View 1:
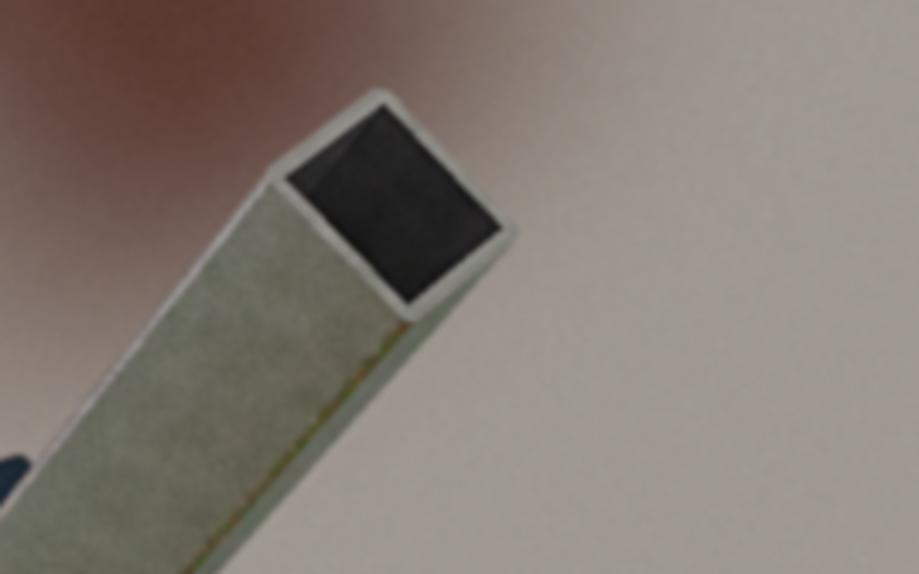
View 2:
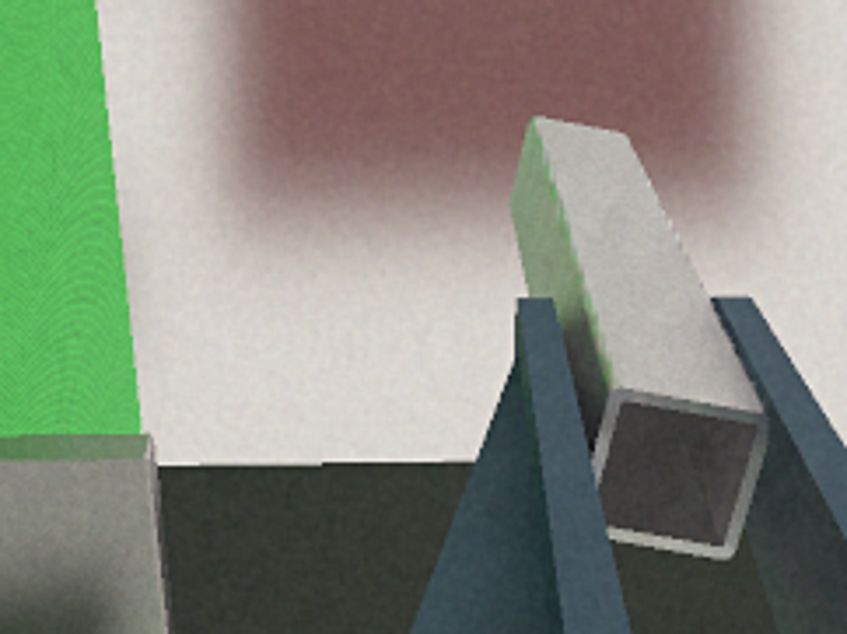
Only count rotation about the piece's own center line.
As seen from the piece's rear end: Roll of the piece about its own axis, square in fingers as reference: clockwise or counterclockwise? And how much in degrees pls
clockwise, 11.9 degrees

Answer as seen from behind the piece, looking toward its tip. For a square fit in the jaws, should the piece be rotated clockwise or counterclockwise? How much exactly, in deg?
counterclockwise, 11.9 degrees
